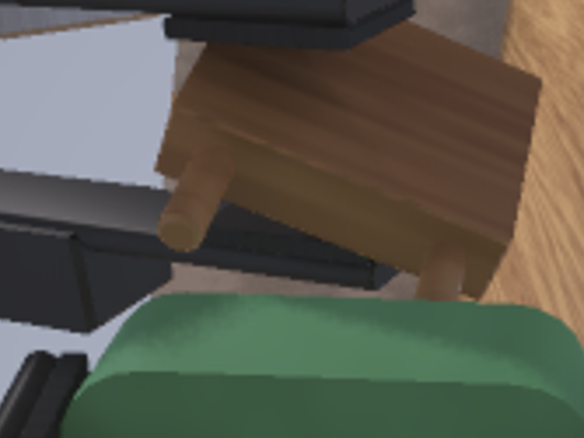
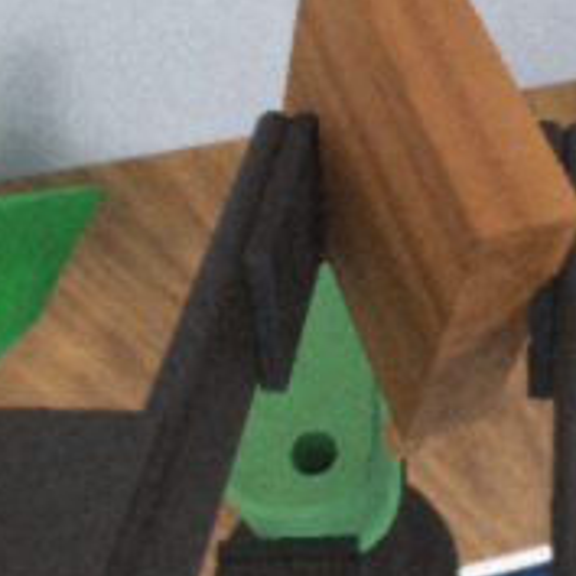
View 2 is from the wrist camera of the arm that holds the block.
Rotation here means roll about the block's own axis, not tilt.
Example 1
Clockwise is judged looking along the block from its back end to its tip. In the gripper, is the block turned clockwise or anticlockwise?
Anticlockwise
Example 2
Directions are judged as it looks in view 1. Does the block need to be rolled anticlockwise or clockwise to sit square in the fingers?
Anticlockwise
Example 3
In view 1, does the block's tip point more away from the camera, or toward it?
Toward
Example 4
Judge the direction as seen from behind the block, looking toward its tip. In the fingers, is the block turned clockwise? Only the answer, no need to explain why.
No
